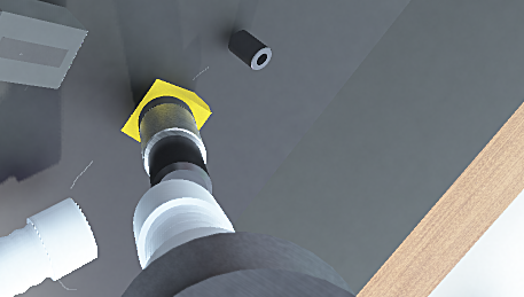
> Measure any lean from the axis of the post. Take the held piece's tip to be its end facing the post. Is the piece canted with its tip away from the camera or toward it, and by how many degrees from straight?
Tip away from the camera, 12°
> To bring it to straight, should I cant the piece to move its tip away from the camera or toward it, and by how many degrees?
Tip toward the camera, 12°
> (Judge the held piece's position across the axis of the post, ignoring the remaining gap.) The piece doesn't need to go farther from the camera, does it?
Yes, it does.
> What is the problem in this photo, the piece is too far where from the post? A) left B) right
A
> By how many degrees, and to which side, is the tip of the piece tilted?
4° to the left
